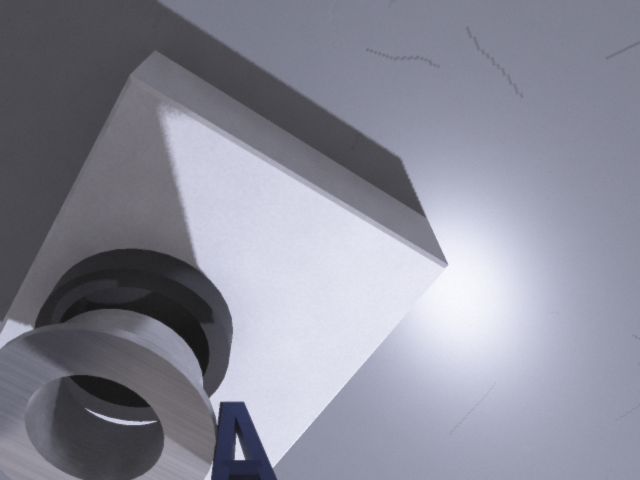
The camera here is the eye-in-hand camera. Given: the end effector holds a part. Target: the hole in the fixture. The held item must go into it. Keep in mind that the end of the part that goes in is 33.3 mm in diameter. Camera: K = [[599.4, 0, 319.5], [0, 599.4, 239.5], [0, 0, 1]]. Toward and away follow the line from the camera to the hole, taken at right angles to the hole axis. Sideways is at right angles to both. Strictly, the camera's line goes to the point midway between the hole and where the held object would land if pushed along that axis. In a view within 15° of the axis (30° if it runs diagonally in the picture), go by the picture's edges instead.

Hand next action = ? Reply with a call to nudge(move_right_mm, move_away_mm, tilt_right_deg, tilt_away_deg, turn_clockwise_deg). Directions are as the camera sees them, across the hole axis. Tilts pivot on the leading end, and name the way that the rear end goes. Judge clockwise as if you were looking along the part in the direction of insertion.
nudge(0.0, 0.0, 6, 1, 0)
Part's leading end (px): (123, 377)
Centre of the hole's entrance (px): (133, 350)
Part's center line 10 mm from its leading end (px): (106, 409)
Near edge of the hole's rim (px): (154, 291)
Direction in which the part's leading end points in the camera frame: [0.04, -0.42, 0.91]
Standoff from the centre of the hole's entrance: 0.0086 m
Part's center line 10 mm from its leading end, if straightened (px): (111, 411)
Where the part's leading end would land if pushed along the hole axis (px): (133, 350)
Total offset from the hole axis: 0.0000 m
